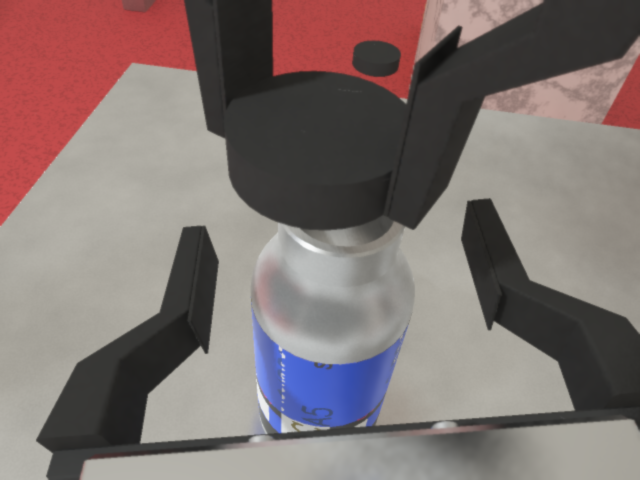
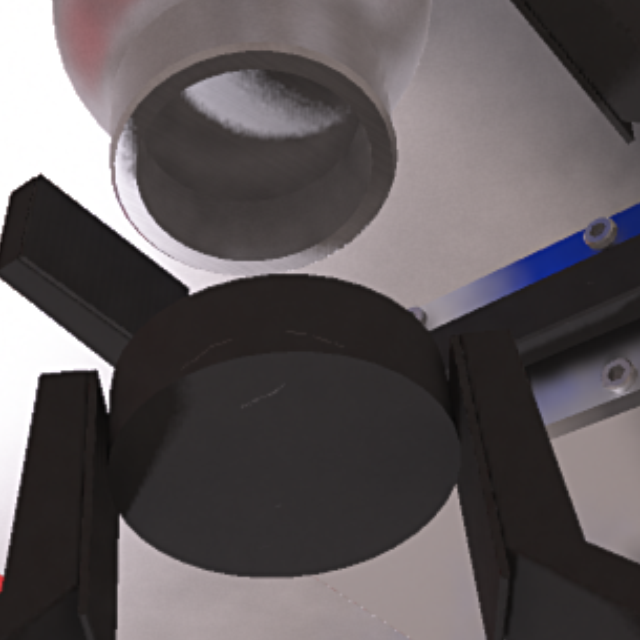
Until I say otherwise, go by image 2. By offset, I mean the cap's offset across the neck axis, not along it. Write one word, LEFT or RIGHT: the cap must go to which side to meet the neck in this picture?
LEFT
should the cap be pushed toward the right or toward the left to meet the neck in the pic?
toward the left
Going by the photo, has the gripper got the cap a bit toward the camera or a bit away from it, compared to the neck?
A bit away from the camera, 14.1 mm.
